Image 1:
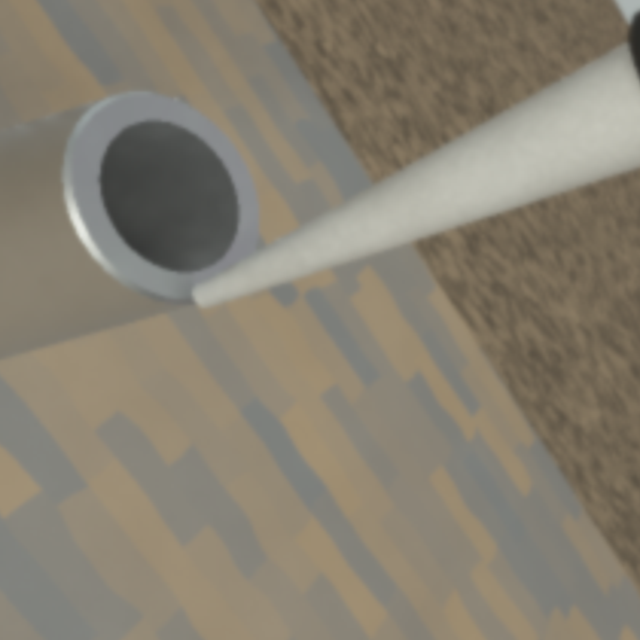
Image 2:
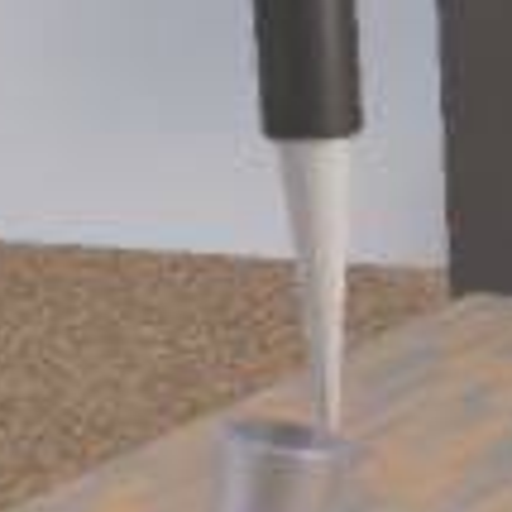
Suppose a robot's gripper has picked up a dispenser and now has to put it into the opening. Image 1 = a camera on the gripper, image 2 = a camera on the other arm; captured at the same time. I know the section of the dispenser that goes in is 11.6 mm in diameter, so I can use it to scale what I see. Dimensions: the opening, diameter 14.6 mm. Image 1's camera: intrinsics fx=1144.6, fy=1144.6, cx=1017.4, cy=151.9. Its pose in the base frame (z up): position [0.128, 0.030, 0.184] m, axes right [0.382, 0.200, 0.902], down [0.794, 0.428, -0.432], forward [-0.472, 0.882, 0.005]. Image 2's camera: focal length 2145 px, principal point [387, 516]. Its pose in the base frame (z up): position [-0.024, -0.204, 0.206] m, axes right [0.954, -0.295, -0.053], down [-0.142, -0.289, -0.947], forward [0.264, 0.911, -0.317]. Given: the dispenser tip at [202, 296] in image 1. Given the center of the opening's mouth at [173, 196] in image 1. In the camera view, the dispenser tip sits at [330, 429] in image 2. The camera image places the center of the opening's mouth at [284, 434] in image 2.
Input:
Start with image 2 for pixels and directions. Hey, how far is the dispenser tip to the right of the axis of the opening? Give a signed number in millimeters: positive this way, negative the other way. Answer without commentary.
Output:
7
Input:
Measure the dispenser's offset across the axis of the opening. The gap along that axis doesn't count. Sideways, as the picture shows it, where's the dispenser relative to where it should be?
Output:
Too far right
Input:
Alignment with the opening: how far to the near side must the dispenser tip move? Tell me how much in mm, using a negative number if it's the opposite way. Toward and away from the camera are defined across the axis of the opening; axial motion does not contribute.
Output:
7
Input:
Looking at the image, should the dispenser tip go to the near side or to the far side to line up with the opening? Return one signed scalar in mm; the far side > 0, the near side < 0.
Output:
-7
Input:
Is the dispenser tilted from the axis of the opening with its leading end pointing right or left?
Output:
right
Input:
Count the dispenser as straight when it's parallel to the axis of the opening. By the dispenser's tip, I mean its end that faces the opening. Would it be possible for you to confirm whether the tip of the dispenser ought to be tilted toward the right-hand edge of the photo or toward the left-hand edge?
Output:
It ought to be tilted toward the left-hand edge.
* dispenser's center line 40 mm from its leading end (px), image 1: [603, 120]
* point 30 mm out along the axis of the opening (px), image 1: [465, 109]
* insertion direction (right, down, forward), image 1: [-0.96, 0.26, 0.12]
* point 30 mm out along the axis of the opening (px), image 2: [312, 246]
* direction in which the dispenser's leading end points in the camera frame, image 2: [0.05, 0.96, 0.28]
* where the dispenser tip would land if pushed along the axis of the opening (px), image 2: [330, 431]
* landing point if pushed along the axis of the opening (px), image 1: [198, 297]
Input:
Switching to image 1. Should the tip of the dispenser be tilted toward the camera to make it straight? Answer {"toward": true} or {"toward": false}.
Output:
{"toward": false}
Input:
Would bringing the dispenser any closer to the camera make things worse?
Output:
Yes
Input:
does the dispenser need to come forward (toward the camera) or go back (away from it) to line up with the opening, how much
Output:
back, 2 mm
